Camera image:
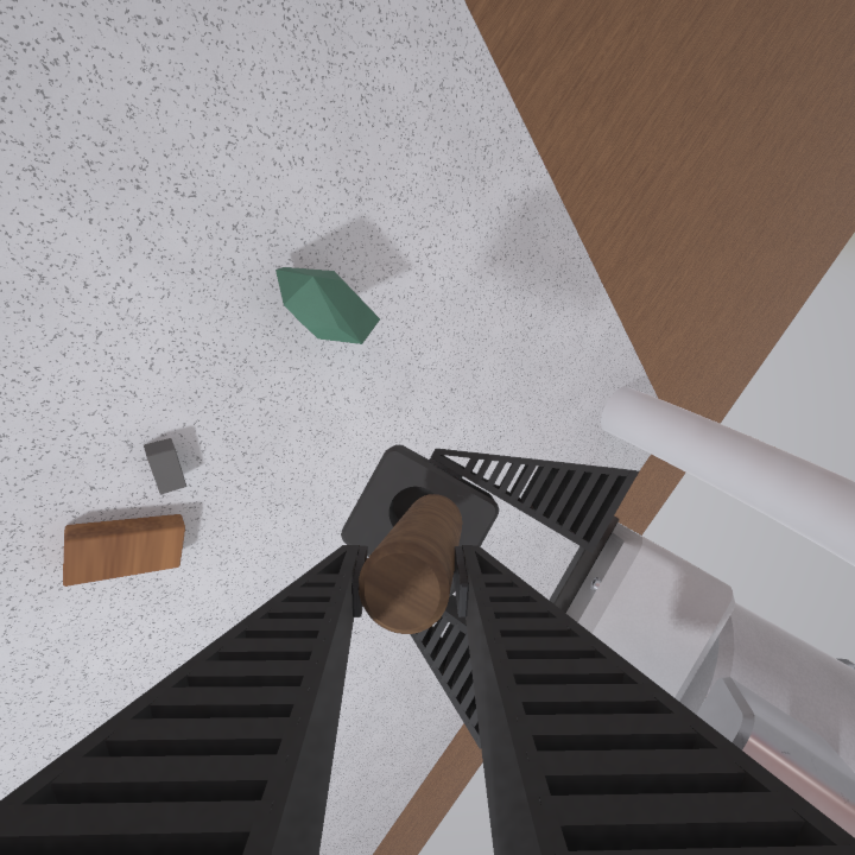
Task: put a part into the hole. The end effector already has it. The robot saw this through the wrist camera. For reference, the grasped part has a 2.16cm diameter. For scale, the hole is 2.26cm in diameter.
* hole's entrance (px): [415, 513]
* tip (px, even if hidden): [434, 520]
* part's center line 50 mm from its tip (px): [415, 563]
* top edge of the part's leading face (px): [434, 498]
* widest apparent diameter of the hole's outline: 54 px
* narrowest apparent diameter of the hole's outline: 53 px
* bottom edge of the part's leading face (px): [434, 543]
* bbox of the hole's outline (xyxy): [389, 486, 442, 539]
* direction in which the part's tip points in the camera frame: [0.13, -0.01, 0.99]
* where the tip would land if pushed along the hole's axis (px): [435, 513]
